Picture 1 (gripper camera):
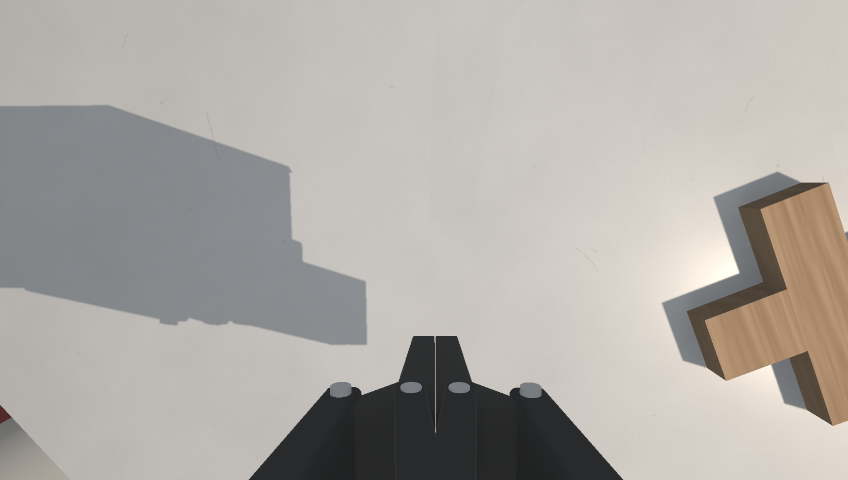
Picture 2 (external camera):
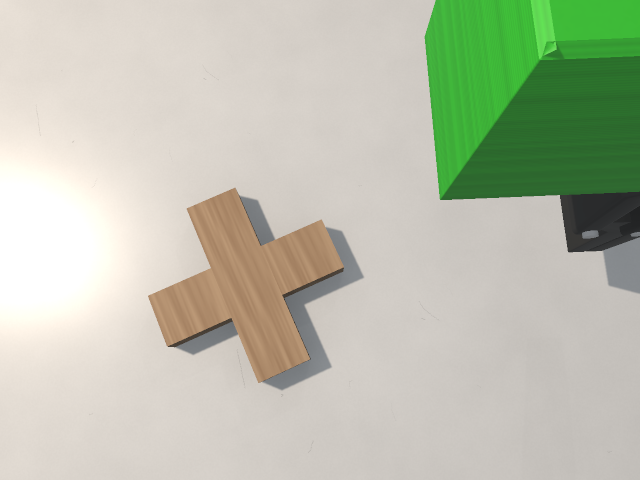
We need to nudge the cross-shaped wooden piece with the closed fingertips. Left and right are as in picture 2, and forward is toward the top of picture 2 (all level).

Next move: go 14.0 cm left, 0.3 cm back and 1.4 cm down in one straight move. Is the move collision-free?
Yes
